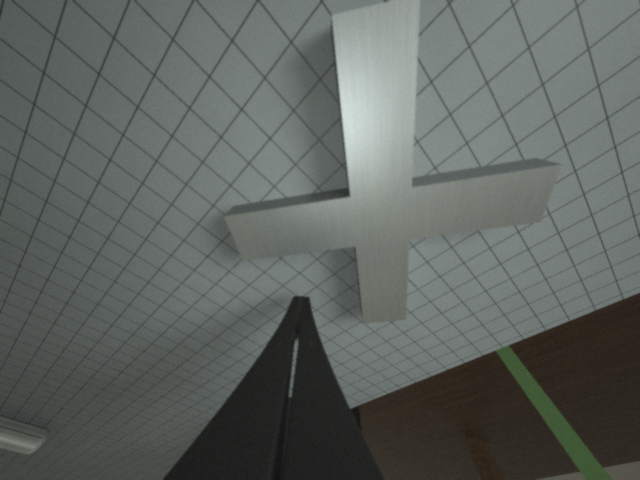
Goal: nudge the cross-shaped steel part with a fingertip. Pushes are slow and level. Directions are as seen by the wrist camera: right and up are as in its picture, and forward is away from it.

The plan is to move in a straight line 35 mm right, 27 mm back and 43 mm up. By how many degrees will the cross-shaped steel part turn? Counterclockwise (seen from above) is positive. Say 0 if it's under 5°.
0
